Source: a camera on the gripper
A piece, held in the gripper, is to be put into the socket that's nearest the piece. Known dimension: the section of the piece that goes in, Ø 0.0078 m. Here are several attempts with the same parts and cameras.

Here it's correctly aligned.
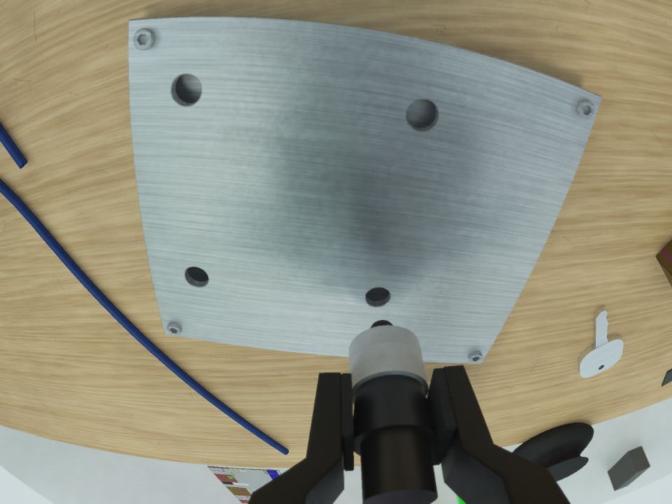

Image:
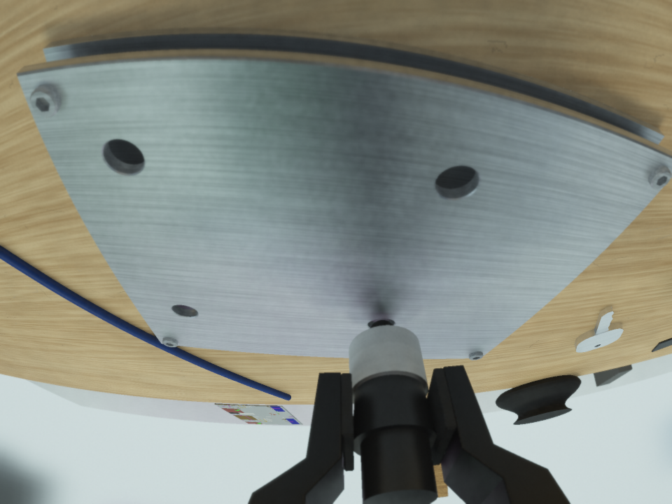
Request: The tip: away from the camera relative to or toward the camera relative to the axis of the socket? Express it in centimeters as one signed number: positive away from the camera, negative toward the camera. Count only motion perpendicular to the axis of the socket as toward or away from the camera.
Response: -0.18
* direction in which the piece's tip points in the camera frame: [-0.01, -0.58, 0.82]
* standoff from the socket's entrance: 0.17 cm

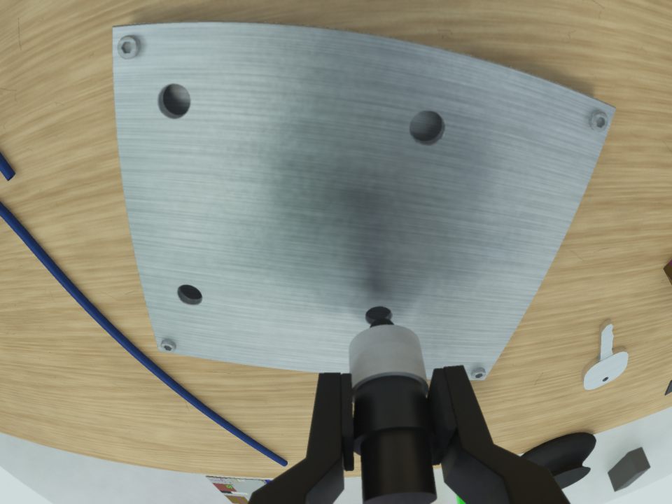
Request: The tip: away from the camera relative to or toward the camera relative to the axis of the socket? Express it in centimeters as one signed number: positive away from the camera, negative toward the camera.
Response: -0.20
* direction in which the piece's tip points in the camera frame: [-0.01, -0.60, 0.80]
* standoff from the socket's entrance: 0.59 cm
